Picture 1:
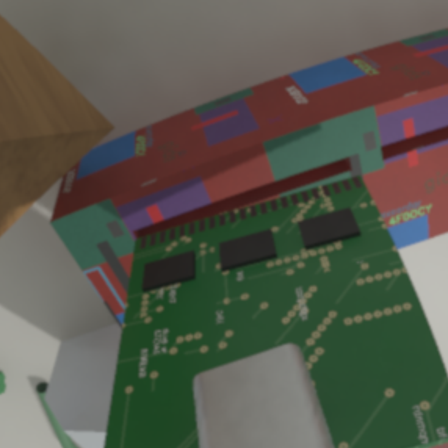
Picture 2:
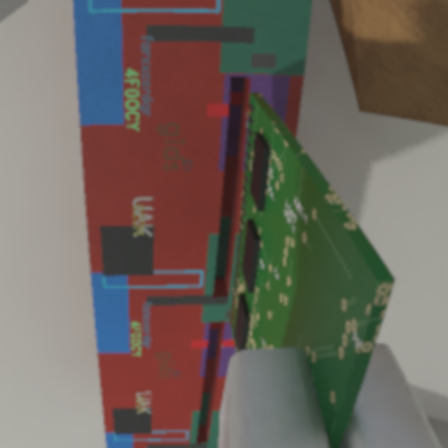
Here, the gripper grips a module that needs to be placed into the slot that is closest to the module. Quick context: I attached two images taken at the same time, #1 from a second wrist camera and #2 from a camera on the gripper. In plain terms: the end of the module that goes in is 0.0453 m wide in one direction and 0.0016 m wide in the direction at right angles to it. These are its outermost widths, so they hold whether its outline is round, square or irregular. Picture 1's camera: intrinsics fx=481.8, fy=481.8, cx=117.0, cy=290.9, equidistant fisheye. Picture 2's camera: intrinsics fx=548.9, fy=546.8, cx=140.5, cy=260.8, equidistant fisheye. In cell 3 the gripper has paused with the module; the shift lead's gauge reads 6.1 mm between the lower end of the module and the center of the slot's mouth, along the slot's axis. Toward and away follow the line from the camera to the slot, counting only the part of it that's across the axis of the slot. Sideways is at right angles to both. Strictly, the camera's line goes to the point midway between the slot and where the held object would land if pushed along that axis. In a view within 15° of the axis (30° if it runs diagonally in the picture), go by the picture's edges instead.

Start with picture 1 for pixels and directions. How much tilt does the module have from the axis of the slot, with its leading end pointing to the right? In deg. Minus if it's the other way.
5

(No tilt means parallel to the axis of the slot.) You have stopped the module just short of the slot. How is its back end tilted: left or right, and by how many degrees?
Left, 5°

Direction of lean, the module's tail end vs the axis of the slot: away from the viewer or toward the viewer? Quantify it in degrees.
0°

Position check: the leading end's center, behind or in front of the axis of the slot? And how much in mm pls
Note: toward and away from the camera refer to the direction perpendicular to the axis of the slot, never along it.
1.6 mm in front
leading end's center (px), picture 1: x=246, y=209
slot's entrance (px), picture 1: x=242, y=199
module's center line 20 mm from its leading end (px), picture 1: x=256, y=282
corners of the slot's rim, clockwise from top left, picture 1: x=131, y=231, x=349, y=156, x=352, y=170, x=138, y=243
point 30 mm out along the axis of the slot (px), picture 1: x=272, y=303
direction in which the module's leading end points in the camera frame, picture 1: [0.12, -0.70, 0.71]
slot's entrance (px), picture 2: x=230, y=199
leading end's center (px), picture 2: x=244, y=218
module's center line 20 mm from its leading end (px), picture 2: x=267, y=284
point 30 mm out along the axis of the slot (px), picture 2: x=260, y=310
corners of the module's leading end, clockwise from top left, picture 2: x=249, y=94, x=259, y=94, x=237, y=319, x=229, y=319
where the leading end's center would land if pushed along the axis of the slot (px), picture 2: x=239, y=200
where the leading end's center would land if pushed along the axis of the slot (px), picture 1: x=240, y=193
